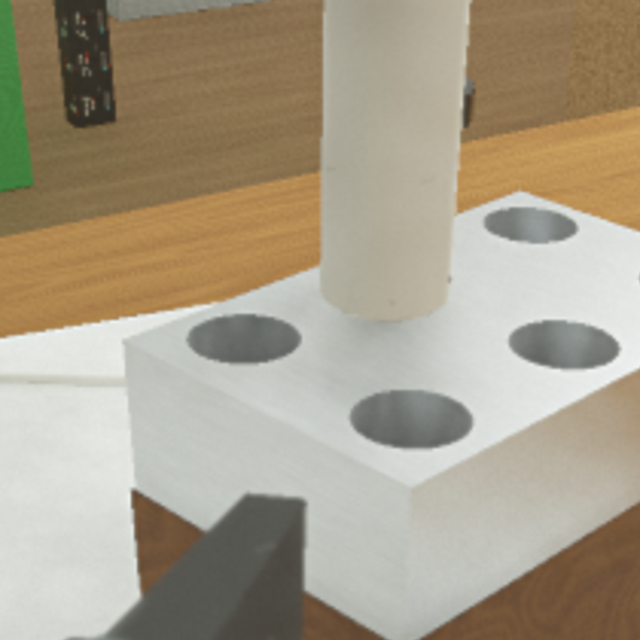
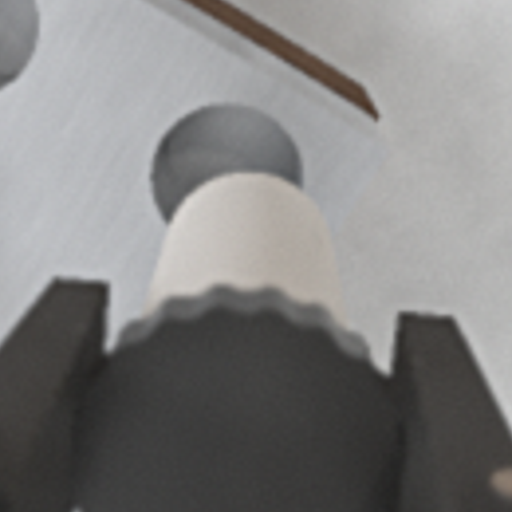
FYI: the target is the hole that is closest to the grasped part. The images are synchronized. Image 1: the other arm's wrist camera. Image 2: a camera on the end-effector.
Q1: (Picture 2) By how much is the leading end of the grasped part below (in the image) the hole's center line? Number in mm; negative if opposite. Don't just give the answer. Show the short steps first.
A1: Leading end at (249, 253), hole at (227, 179)
Gap along the axis ≈ 29.8 mm
Pushed straight in, it lands at (252, 212)
Its miss has a component of 32.6 px down in the image
Scale that way ≈ 5.44 px/mm
Offset = 32.6 / 5.44 = 6.0 mm
Answer: 6.0

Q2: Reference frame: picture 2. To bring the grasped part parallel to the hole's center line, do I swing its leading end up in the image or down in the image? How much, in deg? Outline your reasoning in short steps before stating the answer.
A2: Leading end at (249, 253)
50 mm back along its center line: (243, 349)
If it were straight, that would be at (239, 354)
The difference has a component of 4.7 px up in the image
At about 7.77 px/mm, that's 4.7 / 7.77 = 0.6 mm
Its rear end leans asin(0.6 / 50) = 1° that way, so its leading end points down in the image
Answer: up, 1 degree
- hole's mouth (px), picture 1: (411, 418)
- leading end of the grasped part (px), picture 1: (384, 295)
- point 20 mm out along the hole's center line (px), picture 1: (415, 334)
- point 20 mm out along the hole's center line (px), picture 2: (222, 202)
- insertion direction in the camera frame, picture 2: [0.12, -0.37, 0.92]
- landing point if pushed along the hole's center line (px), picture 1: (380, 424)

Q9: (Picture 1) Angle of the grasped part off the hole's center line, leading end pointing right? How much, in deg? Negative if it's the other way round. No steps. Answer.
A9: -1
